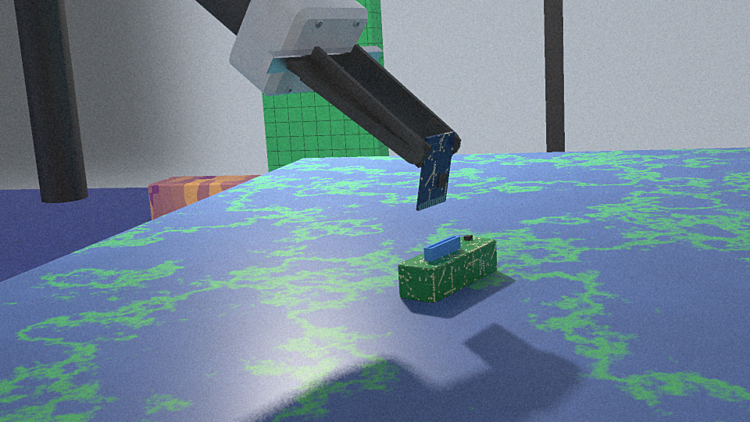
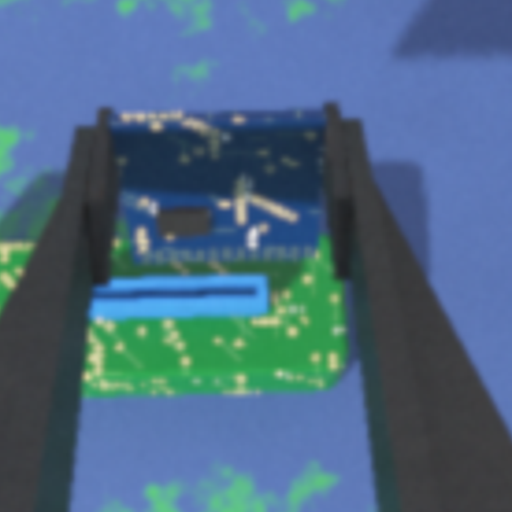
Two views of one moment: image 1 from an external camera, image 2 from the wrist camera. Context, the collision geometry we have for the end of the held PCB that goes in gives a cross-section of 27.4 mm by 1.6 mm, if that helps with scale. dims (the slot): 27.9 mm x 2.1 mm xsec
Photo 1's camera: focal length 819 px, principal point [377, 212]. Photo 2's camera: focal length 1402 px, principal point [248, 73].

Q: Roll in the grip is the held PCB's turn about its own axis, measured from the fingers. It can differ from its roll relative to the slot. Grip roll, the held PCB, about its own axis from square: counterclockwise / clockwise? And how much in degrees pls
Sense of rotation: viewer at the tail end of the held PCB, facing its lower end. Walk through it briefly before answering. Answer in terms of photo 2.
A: Across its lower end, its midline runs from [134, 259] to [317, 254]
Square in the fingers, that would run from [134, 259] to [317, 254]
So it's rolled about 0°
So: 0 degrees
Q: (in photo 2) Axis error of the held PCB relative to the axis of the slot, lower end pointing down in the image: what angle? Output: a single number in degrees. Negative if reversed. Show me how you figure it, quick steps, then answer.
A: Lower end at [225, 256]
30 mm back along its center line: [219, 152]
If it were straight, that would be at [220, 193]
The difference has a component of 41.8 px up in the image
At about 7.14 px/mm, that's 41.8 / 7.14 = 5.9 mm
Its tail end leans asin(5.9 / 30) = 11° that way, so its lower end points down in the image
So: 11
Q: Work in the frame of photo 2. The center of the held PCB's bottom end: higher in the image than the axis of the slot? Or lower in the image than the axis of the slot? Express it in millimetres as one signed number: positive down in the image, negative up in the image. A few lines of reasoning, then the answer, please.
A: Lower end at [225, 256], slot at [173, 292]
Gap along the axis ≈ 21.7 mm
Pushed straight in, it lands at [228, 293]
Its miss has a component of 1.3 px down in the image
Scale that way ≈ 5.92 px/mm
Offset = 1.3 / 5.92 = 0.2 mm
So: 0.2
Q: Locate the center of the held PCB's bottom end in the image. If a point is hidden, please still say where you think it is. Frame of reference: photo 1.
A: [431, 205]
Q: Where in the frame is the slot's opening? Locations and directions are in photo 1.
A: [442, 241]
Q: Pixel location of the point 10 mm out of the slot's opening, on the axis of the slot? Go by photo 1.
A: [441, 224]
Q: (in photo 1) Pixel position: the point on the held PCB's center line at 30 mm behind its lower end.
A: [438, 151]
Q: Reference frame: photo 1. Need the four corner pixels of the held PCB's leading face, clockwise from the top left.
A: [415, 210], [443, 200], [445, 201], [418, 211]
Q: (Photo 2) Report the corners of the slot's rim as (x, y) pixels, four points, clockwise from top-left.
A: [88, 288], [258, 283], [258, 295], [88, 300]
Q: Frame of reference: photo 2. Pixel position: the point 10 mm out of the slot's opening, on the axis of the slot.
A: [169, 276]
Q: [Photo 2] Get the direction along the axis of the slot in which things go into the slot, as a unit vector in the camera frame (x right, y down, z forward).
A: [0.01, 0.40, 0.92]
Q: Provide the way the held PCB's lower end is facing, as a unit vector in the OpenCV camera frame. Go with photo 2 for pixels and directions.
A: [0.01, 0.57, 0.82]
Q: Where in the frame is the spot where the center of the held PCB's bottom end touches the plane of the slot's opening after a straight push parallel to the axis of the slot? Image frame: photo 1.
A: [432, 245]
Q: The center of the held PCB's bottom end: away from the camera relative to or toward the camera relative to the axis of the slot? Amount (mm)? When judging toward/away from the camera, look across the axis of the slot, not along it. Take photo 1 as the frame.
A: Toward, 7.5 mm
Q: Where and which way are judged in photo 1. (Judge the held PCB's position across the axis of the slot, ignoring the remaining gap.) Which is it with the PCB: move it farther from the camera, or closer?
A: Move it farther from the camera, 7.5 mm.
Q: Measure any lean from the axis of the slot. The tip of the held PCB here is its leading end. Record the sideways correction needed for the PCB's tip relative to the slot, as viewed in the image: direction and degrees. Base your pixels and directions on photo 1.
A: Right, 10°
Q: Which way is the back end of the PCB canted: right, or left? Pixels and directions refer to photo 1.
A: It's canted right.
